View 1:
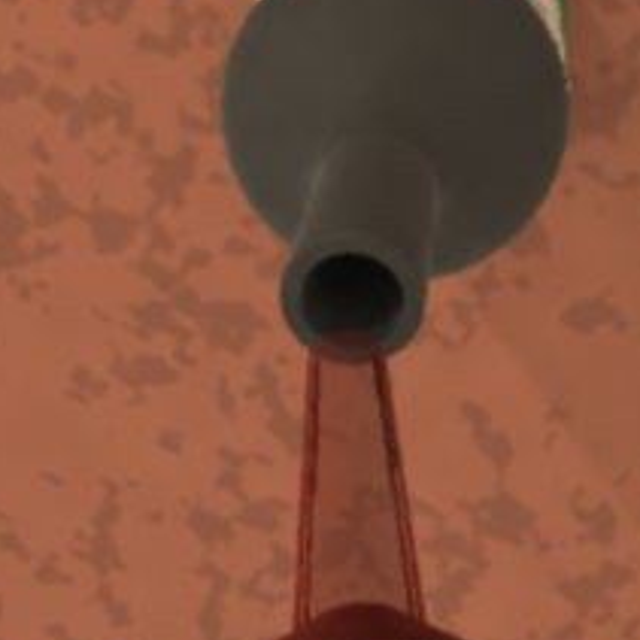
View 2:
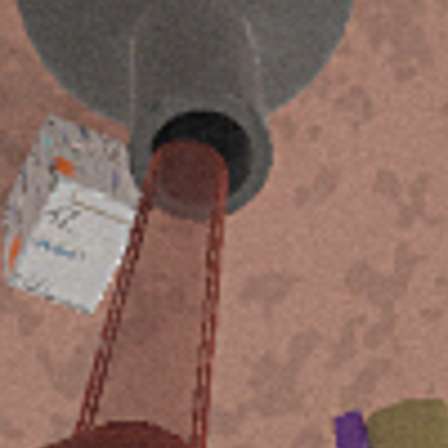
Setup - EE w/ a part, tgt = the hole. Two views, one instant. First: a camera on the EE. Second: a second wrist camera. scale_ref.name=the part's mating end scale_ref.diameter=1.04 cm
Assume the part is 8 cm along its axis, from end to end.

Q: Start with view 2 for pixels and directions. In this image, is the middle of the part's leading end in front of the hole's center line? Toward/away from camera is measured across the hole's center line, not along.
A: yes

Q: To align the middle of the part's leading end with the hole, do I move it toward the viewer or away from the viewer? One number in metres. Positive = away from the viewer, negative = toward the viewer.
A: 0.0026

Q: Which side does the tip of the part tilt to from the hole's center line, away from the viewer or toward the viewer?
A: toward

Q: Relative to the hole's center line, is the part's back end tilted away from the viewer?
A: yes

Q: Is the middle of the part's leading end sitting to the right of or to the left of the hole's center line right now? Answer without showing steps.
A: left

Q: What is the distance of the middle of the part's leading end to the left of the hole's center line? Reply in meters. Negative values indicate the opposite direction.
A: 0.0015

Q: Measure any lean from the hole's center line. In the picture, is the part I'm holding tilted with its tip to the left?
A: No
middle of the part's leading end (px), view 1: x=347, y=366
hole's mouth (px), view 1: x=352, y=301
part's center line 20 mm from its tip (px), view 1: x=352, y=467
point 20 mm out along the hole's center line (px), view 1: x=332, y=387
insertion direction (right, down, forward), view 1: [0.03, -0.41, 0.91]
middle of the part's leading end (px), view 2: x=187, y=176
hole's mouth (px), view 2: x=200, y=157
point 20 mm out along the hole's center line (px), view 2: x=207, y=244
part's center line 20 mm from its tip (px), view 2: x=169, y=280
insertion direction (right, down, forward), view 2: [-0.02, -0.40, 0.91]
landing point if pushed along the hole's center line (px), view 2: x=185, y=137
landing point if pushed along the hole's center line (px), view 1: x=356, y=326
